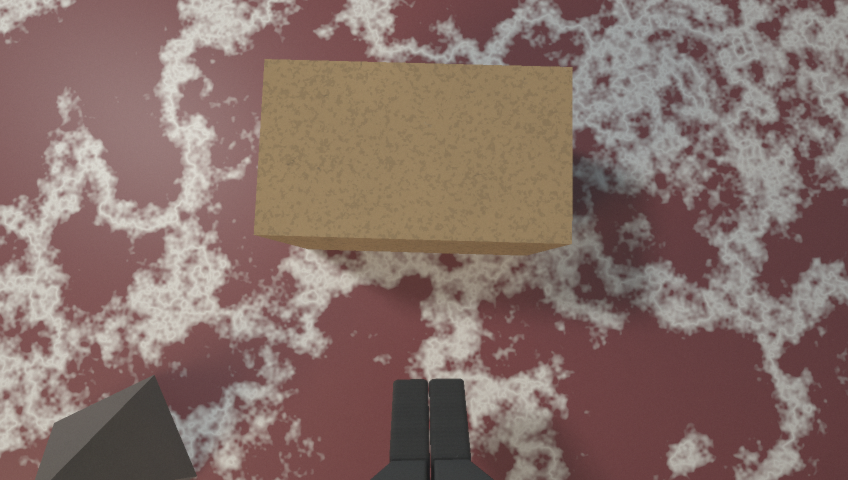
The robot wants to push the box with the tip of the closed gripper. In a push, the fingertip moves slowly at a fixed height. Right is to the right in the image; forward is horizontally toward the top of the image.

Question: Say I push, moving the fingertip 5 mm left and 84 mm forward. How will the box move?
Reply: It slides along with almost no turn.

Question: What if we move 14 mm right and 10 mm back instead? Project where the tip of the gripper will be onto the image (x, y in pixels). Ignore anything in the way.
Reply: (477, 440)

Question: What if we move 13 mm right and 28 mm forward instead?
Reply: (472, 309)

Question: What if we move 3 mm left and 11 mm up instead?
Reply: (418, 416)
